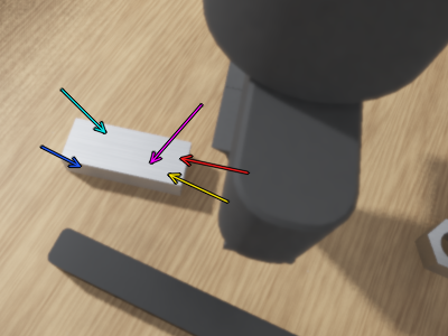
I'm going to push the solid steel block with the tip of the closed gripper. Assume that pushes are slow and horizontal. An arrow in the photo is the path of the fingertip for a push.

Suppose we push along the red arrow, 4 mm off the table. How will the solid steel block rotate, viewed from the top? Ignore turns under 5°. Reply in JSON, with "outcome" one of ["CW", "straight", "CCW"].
{"outcome": "straight"}
